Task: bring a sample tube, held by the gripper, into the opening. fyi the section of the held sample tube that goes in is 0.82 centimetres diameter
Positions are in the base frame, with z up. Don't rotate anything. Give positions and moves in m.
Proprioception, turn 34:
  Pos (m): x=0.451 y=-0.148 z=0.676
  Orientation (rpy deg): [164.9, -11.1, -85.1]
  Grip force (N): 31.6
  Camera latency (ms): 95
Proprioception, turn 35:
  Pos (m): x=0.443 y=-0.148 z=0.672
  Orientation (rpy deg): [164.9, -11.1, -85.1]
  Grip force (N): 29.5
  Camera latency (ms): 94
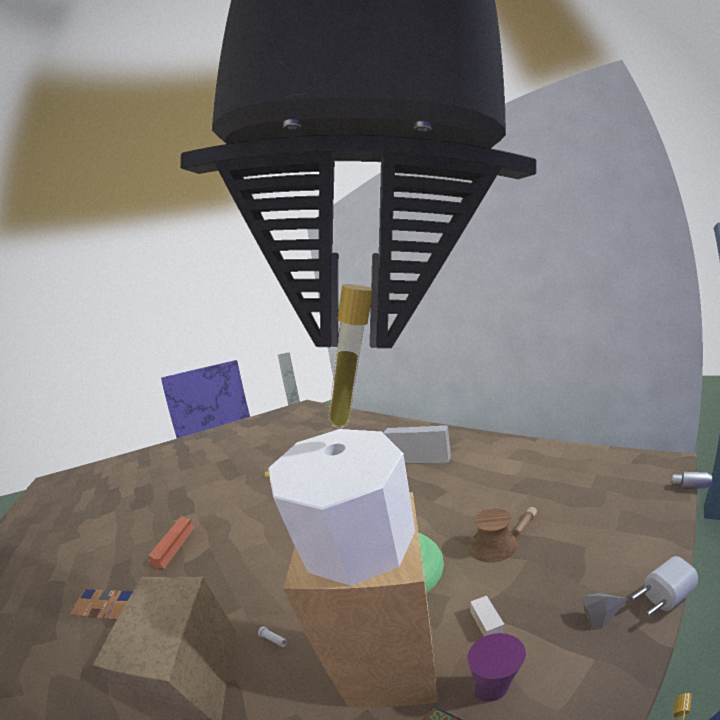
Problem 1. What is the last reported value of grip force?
29.5 N
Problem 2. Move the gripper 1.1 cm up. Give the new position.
x=0.443 y=-0.148 z=0.683
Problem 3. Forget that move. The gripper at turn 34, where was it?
x=0.451 y=-0.148 z=0.676
